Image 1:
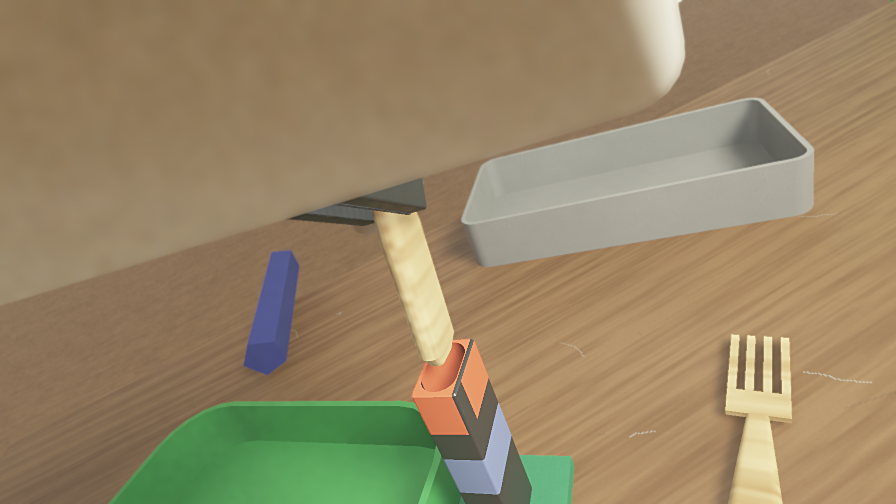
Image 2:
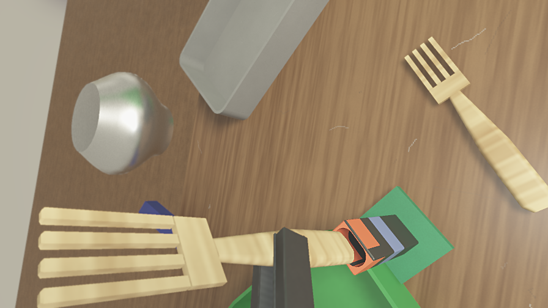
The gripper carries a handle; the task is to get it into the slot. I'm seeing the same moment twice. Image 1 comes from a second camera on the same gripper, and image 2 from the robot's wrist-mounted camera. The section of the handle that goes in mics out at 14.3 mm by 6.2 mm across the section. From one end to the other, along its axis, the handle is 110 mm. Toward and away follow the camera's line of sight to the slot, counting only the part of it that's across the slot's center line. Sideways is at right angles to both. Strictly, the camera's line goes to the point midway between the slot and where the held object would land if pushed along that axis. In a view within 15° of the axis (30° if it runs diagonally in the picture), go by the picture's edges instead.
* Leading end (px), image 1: (441, 355)
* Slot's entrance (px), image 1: (443, 365)
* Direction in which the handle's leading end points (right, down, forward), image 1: [0.26, 0.88, 0.40]
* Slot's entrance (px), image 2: (349, 247)
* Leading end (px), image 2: (346, 247)
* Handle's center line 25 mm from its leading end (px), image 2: (313, 247)
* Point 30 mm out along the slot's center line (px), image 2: (312, 256)
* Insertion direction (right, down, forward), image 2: [0.63, 0.11, 0.77]
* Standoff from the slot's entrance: 3.5 mm
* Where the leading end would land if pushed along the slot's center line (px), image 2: (350, 246)
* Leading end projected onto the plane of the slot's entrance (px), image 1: (445, 365)
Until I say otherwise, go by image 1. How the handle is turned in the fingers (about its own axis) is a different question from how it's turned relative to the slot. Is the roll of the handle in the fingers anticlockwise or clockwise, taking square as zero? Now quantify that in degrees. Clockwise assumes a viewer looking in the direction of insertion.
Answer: 1° anticlockwise
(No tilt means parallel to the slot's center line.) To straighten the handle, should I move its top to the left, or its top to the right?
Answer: Top to the left
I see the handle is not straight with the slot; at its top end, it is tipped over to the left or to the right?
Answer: It is tipped to the right.
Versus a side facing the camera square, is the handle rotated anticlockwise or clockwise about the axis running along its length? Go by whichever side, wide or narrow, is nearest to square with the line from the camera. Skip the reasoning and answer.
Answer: Clockwise
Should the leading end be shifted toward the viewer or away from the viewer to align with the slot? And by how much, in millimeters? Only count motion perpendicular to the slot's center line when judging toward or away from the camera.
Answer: 0.3 mm away
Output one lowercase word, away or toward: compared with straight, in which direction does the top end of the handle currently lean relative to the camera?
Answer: away
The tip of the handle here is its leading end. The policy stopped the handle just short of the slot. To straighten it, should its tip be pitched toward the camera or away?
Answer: Its tip should be pitched away from the camera.
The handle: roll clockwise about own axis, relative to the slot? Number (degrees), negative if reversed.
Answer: +2
